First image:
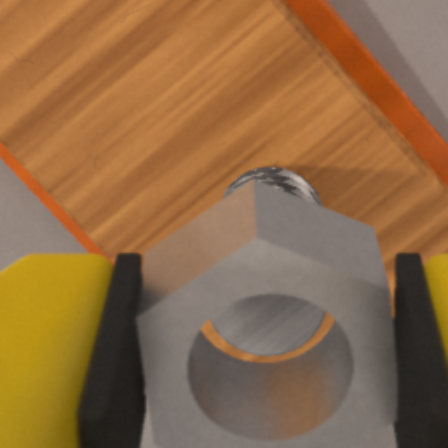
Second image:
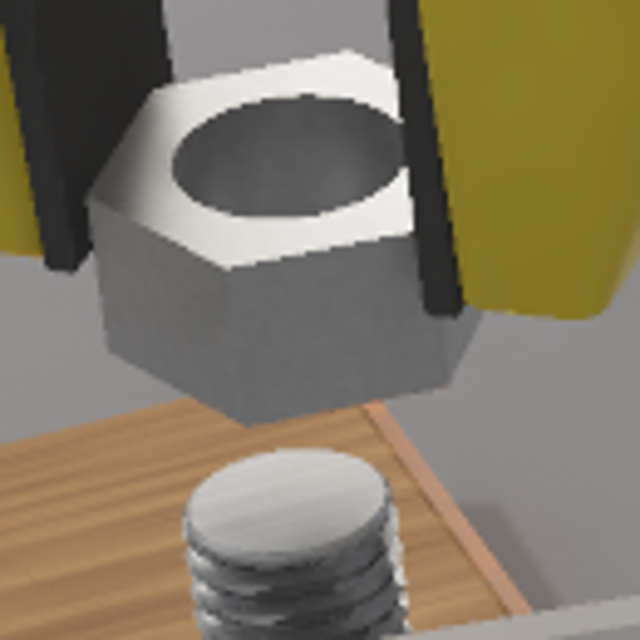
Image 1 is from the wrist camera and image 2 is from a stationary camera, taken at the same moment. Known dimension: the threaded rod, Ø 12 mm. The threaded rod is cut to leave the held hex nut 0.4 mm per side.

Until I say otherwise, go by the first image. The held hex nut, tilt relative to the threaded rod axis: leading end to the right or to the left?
Left
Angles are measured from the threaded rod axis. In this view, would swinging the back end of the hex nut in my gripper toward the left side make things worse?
No
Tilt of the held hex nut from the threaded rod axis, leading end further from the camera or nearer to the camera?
Nearer
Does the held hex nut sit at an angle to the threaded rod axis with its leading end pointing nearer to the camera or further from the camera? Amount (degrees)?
4 degrees nearer
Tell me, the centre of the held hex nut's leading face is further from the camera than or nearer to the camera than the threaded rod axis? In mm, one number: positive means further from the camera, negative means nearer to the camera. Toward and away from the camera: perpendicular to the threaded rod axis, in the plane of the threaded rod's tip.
-4.9
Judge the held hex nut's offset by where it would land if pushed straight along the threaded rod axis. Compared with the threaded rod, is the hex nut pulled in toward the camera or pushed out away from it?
Pulled in
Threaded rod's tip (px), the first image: [266, 301]
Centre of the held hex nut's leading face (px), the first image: [266, 296]
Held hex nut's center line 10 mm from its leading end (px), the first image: [270, 367]
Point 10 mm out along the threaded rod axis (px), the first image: [263, 357]
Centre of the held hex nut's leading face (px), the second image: [307, 316]
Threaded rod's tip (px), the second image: [286, 499]
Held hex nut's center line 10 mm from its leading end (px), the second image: [290, 159]
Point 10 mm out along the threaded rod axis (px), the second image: [265, 340]
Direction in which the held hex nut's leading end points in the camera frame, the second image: [0.10, 0.81, 0.58]
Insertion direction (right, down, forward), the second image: [0.12, 0.86, 0.50]
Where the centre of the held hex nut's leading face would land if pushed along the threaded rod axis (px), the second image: [325, 455]
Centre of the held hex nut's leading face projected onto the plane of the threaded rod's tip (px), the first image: [268, 251]
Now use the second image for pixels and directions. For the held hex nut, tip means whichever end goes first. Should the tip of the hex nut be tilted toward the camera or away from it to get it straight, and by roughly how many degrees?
Toward the camera, 5°
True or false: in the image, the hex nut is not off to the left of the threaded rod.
True
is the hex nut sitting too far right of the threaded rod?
yes
